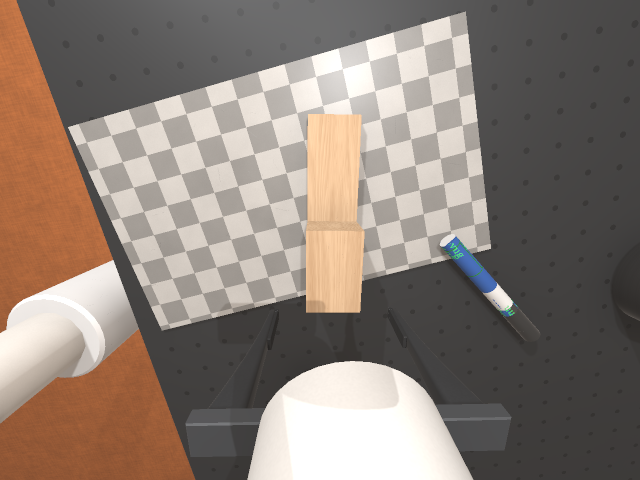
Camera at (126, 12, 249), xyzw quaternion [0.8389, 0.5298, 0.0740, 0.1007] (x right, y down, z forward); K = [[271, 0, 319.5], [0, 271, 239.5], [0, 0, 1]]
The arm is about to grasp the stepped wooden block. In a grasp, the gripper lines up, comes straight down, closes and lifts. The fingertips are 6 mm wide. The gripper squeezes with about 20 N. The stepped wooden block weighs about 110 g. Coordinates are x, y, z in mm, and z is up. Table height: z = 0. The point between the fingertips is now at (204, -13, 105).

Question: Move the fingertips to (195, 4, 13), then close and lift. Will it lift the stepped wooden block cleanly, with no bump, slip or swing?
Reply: Yes

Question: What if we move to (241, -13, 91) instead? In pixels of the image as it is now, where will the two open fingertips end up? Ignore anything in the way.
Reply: (307, 347) and (402, 346)

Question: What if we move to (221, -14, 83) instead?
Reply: (292, 318) and (386, 317)
